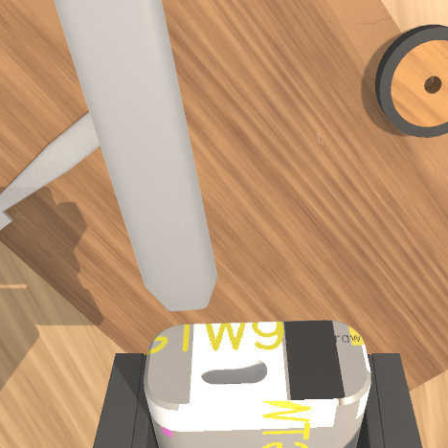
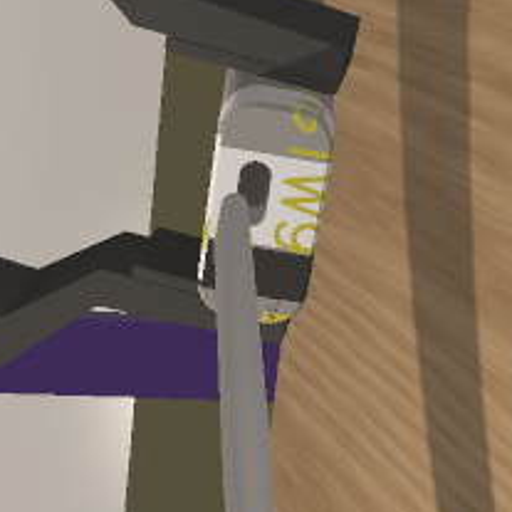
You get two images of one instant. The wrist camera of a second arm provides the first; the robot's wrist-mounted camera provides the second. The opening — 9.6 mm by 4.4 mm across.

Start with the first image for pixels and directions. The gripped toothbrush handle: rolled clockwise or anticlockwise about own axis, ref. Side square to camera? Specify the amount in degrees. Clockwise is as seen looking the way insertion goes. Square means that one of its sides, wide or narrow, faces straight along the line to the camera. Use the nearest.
clockwise, 15.5 deg
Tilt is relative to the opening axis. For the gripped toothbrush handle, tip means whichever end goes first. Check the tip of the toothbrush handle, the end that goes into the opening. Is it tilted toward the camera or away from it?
Toward the camera
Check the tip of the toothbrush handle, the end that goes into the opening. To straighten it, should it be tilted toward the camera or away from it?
Away from it
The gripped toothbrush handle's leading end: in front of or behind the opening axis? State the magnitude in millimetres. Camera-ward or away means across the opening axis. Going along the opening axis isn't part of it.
in front, 2 mm
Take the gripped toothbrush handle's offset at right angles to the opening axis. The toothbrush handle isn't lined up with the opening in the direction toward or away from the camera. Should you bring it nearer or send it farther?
Farther
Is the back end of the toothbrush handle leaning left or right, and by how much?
Left, 5.4°
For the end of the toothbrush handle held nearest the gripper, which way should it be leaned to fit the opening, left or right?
right
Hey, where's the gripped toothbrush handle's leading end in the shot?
(187, 304)
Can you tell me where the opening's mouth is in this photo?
(233, 371)
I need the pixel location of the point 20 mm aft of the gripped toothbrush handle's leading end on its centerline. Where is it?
(148, 153)
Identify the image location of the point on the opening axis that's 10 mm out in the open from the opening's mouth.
(231, 325)
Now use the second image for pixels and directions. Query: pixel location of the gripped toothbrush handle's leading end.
(229, 214)
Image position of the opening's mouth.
(252, 194)
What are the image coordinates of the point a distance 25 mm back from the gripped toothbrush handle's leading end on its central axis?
(235, 295)
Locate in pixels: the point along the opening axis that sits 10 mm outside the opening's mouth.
(249, 227)
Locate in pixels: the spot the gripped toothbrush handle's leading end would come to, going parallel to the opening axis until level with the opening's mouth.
(237, 157)
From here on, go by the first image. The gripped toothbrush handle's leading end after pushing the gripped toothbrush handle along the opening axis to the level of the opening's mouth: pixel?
(198, 388)
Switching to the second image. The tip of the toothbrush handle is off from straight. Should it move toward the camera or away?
toward
